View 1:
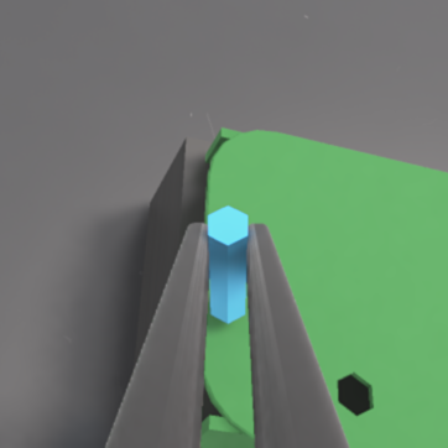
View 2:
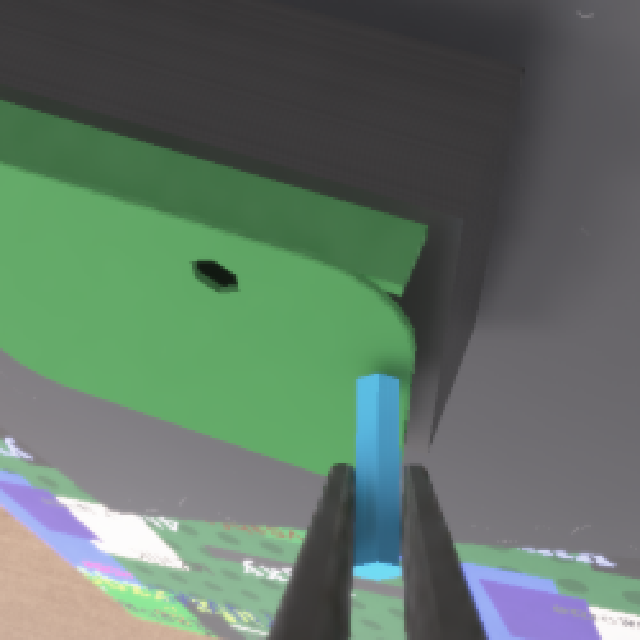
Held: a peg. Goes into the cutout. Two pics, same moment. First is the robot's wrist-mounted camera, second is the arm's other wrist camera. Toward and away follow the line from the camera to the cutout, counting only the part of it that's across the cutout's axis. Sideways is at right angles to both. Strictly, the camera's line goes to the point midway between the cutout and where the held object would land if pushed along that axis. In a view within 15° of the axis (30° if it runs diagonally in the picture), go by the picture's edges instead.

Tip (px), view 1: (227, 305)
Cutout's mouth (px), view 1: (355, 393)
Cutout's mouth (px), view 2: (215, 276)
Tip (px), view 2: (378, 385)
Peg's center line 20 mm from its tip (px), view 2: (378, 482)
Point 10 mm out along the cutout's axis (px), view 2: (191, 318)
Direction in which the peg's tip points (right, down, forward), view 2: [0.01, -0.85, 0.53]
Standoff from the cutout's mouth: 3 mm
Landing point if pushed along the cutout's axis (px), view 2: (383, 373)
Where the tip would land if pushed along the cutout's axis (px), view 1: (223, 309)
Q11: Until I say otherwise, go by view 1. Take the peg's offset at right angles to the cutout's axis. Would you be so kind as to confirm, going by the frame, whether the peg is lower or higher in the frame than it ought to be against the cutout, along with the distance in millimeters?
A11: Higher, 34 mm
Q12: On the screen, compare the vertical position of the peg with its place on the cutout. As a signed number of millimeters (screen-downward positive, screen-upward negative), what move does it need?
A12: +34 mm
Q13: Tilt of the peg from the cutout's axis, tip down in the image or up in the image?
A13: Down
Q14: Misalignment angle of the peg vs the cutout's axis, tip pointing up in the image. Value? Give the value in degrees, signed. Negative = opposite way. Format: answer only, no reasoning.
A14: -15
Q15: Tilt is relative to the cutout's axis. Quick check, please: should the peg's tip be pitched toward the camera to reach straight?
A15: Yes
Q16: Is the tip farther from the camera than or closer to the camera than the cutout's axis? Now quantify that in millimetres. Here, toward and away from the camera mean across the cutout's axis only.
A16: 13 mm closer
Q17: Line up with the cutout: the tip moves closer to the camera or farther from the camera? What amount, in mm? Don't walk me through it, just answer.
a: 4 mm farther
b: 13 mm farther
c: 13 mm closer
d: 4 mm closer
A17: b
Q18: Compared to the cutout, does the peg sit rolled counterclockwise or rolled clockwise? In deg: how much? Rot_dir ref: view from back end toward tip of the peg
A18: 1° counterclockwise
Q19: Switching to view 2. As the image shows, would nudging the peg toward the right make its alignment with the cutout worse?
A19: Yes
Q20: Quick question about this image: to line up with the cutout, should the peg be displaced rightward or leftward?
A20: It should be displaced leftward.
